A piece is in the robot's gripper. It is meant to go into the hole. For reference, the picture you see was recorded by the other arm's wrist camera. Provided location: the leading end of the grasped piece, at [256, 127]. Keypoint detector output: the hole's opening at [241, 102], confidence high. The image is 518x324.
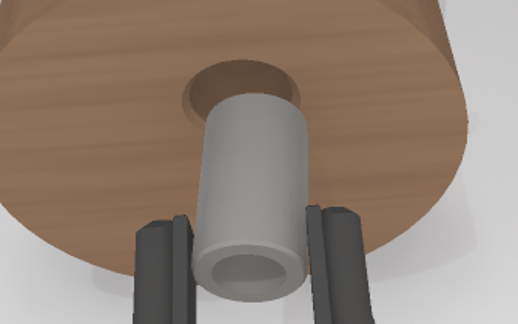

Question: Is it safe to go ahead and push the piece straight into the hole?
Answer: No. Swing the piece's rear end 4° right, pivoting on its leading end. Shift the piece 2.7 mm left and 3.6 mm to the near side. Then guide it straight in.
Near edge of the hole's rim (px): [239, 65]
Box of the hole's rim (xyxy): [189, 65, 292, 136]
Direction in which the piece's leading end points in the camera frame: [0.02, -0.74, 0.67]
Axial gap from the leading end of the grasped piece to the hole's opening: 3.2 mm
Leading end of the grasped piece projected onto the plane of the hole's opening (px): [256, 114]
